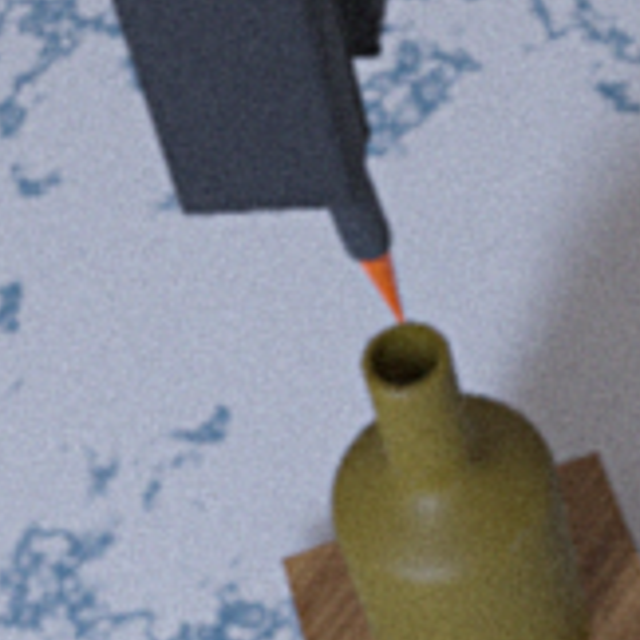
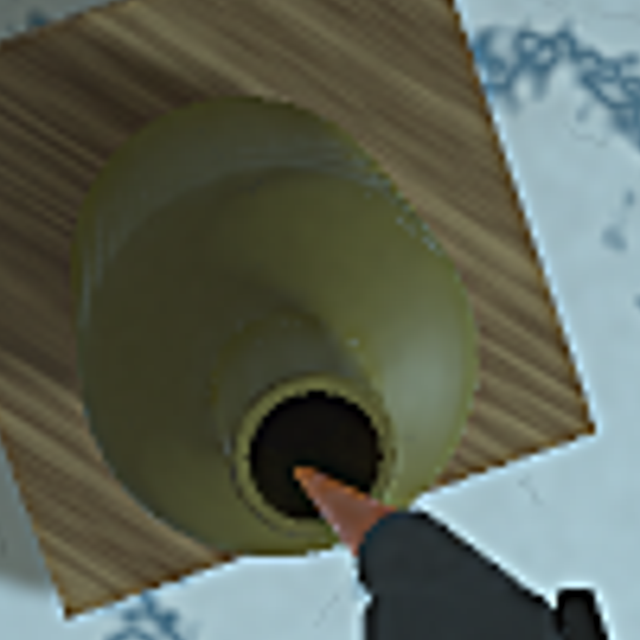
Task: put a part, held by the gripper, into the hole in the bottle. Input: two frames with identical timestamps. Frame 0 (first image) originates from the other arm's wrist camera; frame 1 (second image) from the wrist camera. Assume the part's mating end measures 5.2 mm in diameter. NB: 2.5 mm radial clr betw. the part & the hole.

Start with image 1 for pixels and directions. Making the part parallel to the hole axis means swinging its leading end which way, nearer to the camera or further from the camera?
nearer
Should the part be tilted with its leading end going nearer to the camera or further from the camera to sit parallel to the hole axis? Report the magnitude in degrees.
nearer, 11 degrees
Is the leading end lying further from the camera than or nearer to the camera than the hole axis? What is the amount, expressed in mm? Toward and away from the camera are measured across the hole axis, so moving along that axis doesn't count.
further, 1.4 mm
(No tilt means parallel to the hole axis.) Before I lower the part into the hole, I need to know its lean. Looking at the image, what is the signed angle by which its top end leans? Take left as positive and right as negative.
3°
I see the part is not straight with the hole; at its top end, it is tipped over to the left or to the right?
It is tipped to the left.
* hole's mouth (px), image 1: (405, 356)
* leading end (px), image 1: (401, 319)
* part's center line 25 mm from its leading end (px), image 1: (366, 235)
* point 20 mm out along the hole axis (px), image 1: (379, 267)
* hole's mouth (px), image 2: (315, 457)
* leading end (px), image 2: (302, 473)
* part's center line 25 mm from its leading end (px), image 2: (411, 563)
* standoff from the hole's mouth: 6.5 mm
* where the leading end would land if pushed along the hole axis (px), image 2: (294, 452)
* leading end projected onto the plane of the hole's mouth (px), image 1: (409, 347)
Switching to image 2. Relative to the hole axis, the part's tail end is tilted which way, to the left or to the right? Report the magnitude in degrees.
right, 11 degrees
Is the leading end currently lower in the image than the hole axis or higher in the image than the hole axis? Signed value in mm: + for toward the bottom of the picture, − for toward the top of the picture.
-0.4
